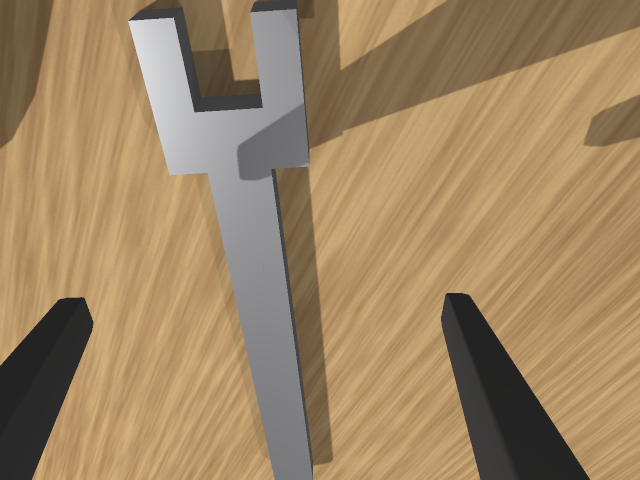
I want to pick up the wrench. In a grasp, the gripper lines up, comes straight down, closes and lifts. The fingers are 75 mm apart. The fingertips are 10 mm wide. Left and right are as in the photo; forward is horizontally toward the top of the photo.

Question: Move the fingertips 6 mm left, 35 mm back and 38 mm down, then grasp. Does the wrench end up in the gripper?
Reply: Yes.

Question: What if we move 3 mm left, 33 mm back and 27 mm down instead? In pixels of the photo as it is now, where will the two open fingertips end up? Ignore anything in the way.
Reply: [140, 327] and [397, 324]

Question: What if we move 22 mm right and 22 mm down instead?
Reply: [211, 247] and [514, 244]

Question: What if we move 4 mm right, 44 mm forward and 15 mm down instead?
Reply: [74, 82] and [480, 80]

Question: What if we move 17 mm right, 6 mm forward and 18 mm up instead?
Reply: [139, 355] and [560, 349]

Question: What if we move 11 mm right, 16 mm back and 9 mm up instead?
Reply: [145, 391] and [489, 387]

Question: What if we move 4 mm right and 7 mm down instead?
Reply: [118, 287] and [454, 283]

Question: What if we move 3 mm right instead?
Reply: [105, 310] and [459, 306]
